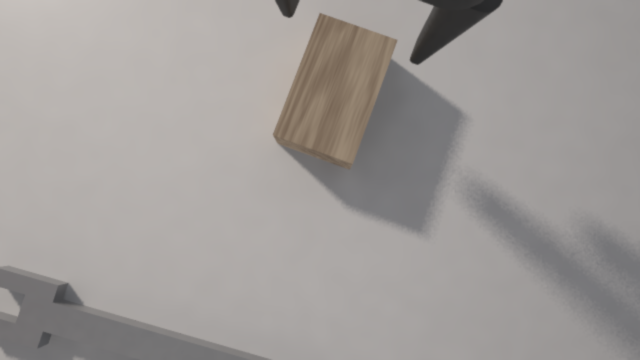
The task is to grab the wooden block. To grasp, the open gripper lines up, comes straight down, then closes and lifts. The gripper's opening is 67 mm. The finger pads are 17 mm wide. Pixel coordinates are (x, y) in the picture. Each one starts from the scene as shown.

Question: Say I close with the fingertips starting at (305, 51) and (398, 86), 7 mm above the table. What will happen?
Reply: It's held firmly, and lifts cleanly.

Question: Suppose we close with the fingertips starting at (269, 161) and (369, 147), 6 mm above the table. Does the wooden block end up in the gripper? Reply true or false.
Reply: false

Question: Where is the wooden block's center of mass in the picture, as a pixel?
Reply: (335, 93)
